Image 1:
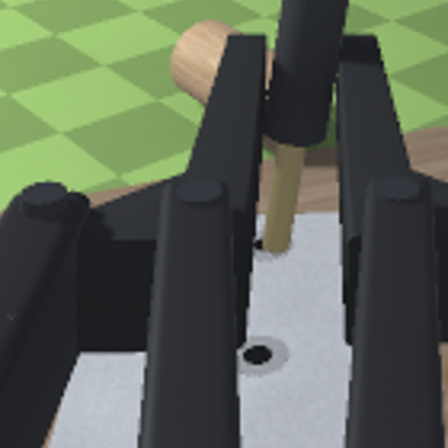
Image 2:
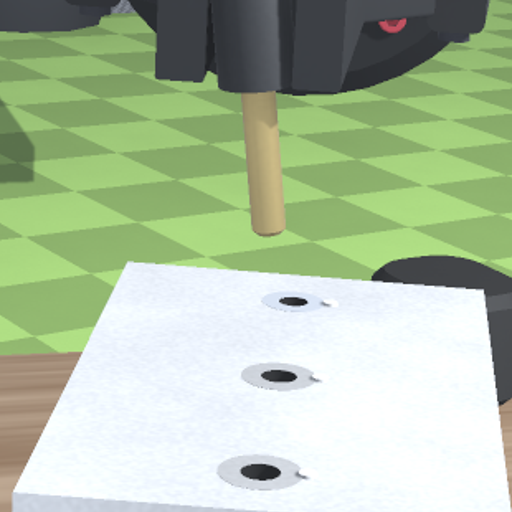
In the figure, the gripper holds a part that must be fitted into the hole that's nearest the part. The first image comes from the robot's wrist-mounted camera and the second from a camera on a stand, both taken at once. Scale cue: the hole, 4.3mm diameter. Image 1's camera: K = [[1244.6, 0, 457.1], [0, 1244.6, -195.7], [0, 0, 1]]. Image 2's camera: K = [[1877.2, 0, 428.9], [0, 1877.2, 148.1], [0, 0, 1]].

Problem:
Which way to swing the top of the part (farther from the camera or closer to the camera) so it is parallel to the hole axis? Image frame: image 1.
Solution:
closer

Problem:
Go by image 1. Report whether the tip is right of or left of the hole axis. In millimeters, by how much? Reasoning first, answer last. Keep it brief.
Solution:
Tip at [275, 248], hole at [257, 355]
Gap along the axis ≈ 17.5 mm
Pushed straight in, it lands at [274, 356]
Its miss has a component of 16.3 px right
Scale that way ≈ 6.97 px/mm
Offset = 16.3 / 6.97 = 2.3 mm
So: right, 2.3 mm
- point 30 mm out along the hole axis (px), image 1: [259, 167]
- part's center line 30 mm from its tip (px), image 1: [307, 51]
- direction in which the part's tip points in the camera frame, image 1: [-0.17, 0.97, 0.17]
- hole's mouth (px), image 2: [278, 376]
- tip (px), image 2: [269, 233]
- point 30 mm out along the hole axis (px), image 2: [296, 131]
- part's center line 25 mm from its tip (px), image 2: [252, 23]
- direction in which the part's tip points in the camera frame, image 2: [0.05, 0.96, 0.27]
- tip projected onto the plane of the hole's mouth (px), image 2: [259, 373]

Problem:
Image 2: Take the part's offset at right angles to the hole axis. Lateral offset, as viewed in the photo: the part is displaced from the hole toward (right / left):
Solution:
Left

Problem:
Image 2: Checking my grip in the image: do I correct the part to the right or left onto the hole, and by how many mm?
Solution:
Right, 2.3 mm

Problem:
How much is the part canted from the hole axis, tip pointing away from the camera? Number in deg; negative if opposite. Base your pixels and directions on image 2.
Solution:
2
